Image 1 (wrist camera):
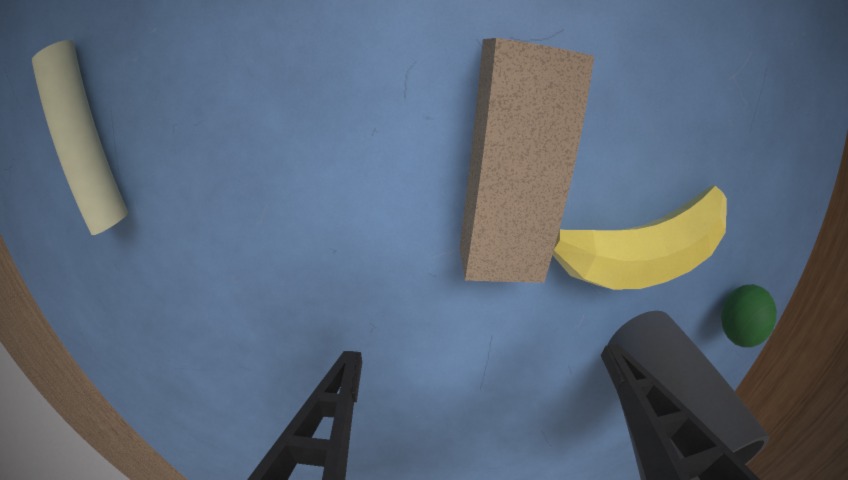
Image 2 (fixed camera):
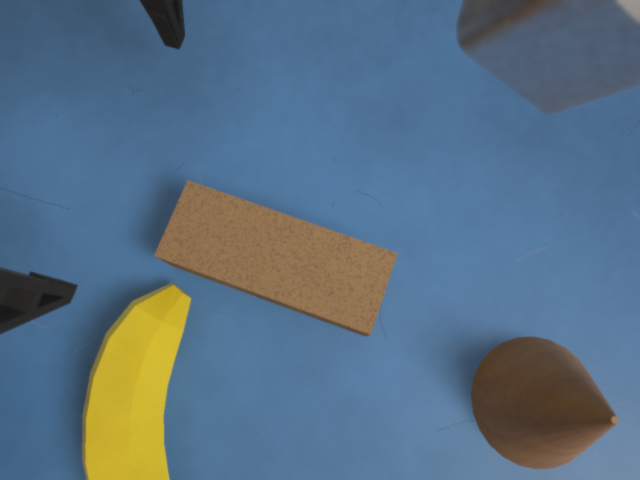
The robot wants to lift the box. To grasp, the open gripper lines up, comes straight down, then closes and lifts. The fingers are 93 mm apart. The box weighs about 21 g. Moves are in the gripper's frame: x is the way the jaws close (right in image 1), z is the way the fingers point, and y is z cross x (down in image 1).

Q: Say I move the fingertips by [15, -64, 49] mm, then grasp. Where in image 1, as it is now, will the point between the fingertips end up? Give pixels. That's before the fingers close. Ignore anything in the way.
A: [525, 147]

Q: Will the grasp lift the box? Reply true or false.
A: true
